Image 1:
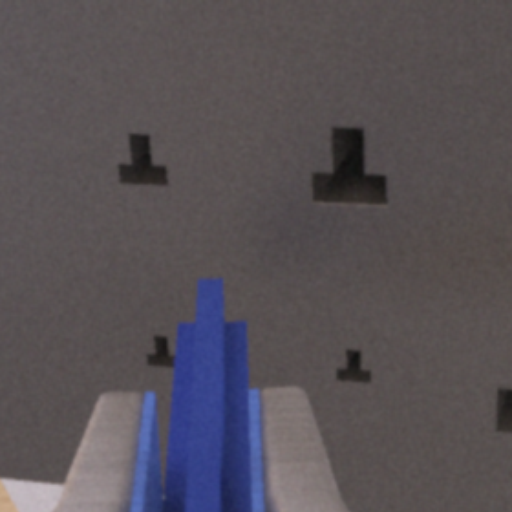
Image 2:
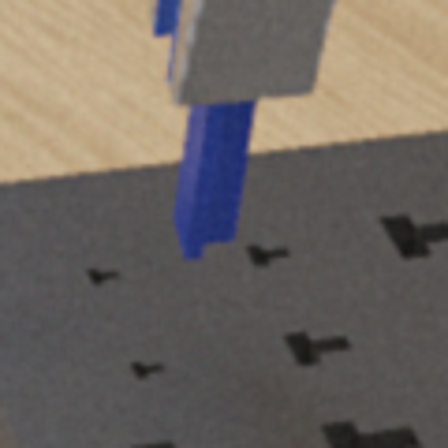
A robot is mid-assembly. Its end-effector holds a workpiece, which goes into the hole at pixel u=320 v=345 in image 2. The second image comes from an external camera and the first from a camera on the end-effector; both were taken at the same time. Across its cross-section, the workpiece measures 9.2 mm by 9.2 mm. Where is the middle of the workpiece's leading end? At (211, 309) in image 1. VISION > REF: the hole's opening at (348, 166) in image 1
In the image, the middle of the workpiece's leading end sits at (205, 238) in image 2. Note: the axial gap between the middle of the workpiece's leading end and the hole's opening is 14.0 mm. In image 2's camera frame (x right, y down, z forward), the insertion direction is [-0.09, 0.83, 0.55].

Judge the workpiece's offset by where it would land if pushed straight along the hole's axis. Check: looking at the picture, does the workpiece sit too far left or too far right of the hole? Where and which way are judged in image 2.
Too far left
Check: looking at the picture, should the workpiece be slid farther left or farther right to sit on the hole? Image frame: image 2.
Farther right
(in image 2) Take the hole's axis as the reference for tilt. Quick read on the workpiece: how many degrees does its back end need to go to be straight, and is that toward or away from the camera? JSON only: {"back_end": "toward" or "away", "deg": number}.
{"back_end": "away", "deg": 17}
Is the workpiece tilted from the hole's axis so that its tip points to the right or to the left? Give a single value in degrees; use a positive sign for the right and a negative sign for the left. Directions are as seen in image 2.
-5
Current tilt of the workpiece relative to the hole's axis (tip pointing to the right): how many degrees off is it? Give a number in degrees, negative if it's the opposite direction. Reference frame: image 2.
-5
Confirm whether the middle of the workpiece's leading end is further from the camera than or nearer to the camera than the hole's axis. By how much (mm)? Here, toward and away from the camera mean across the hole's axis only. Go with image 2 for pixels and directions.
10.4 mm further
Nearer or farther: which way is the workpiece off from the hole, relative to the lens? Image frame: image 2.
Farther
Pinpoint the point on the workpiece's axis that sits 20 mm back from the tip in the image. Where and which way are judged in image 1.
(210, 375)
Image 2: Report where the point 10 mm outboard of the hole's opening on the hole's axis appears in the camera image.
(322, 295)
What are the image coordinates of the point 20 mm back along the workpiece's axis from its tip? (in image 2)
(217, 158)
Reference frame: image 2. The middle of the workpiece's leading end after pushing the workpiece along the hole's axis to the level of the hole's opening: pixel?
(203, 307)
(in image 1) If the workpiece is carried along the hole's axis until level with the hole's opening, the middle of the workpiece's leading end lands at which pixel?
(242, 270)
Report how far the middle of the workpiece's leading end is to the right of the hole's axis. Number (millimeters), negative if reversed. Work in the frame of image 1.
-15.2
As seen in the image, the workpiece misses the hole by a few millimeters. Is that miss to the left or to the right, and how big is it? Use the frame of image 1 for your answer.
To the left, 15.2 mm
